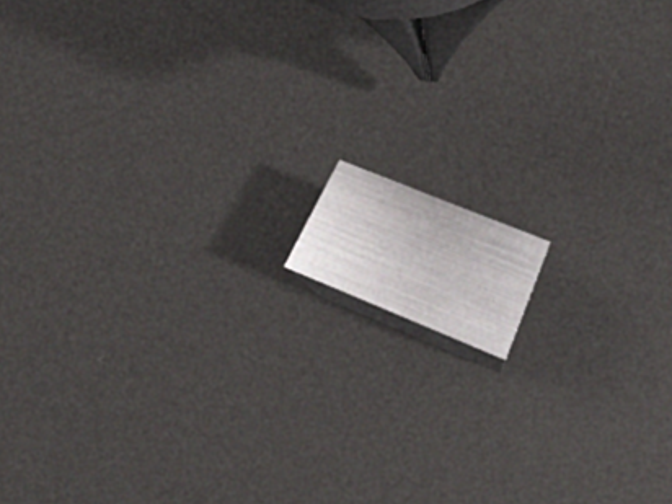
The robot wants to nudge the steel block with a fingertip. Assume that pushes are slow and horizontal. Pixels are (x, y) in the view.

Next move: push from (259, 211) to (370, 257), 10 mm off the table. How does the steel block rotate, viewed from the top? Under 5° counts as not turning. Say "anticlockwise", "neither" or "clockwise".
neither
